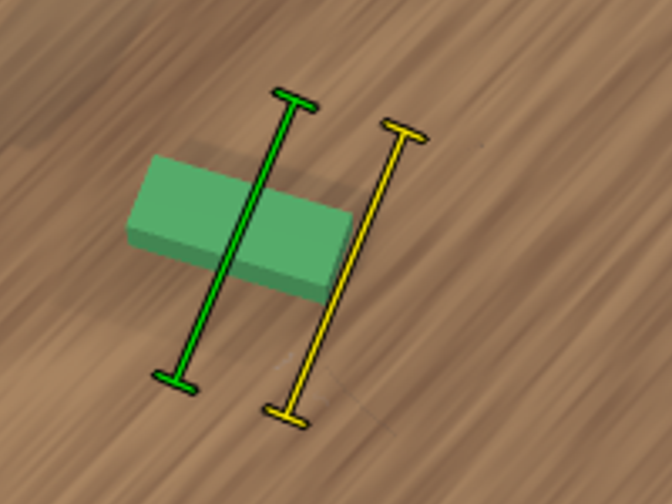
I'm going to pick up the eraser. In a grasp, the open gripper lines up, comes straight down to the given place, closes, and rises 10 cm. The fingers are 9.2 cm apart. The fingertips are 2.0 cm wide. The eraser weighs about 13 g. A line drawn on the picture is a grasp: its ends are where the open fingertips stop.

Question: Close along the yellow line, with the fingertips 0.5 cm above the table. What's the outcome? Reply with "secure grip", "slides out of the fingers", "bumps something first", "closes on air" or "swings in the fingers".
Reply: secure grip
